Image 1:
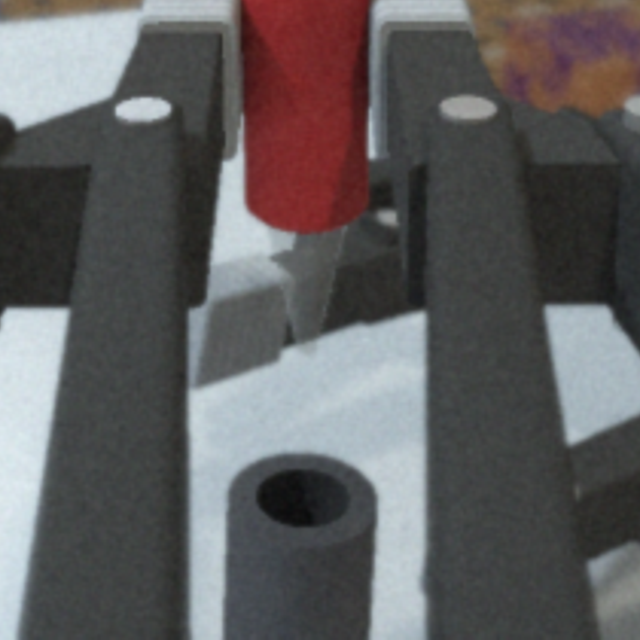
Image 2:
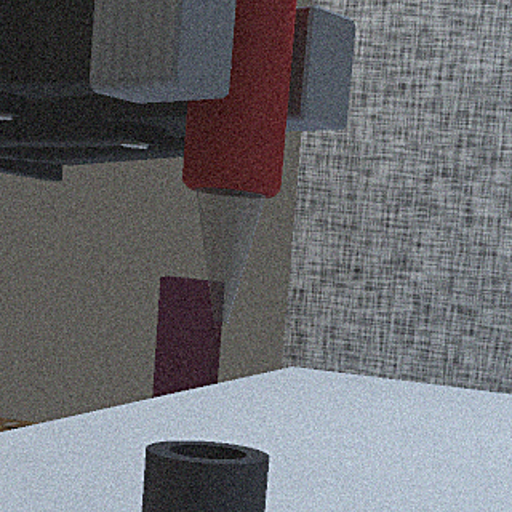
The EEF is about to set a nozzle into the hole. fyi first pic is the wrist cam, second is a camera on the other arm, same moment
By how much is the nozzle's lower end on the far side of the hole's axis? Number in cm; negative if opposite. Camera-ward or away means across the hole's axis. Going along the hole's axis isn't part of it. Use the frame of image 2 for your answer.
0.01

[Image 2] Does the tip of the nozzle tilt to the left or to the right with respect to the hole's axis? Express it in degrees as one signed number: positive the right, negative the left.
0

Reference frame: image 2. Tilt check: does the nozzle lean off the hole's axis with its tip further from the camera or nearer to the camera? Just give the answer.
nearer
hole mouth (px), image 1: (302, 497)
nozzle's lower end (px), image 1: (307, 350)
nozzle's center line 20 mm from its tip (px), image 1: (306, 192)
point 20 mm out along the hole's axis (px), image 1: (310, 343)
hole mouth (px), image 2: (208, 451)
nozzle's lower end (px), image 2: (220, 321)
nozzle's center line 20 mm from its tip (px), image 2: (232, 178)
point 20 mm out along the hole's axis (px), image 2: (218, 313)
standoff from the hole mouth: 1.89 cm
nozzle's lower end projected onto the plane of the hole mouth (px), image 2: (210, 451)
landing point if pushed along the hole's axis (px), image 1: (300, 496)
